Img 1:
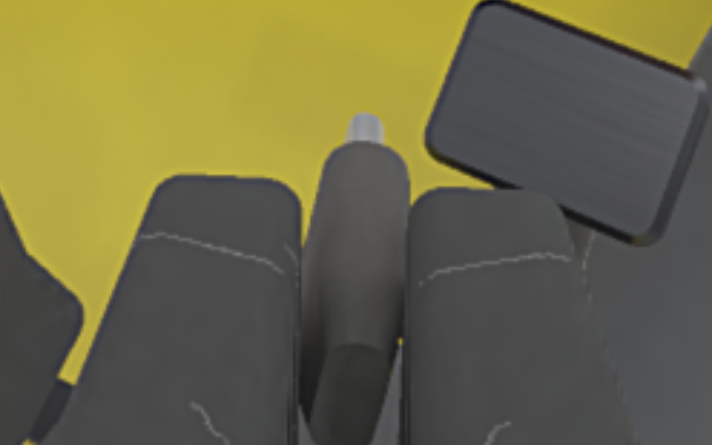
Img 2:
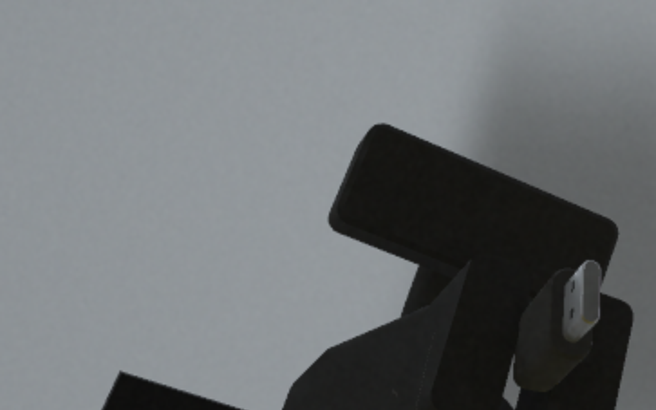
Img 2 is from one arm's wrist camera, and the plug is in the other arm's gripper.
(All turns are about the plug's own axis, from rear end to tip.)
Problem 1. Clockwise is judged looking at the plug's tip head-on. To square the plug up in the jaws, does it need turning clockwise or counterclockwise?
Clockwise
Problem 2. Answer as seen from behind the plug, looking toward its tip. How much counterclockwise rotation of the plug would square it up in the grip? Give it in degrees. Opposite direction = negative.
11
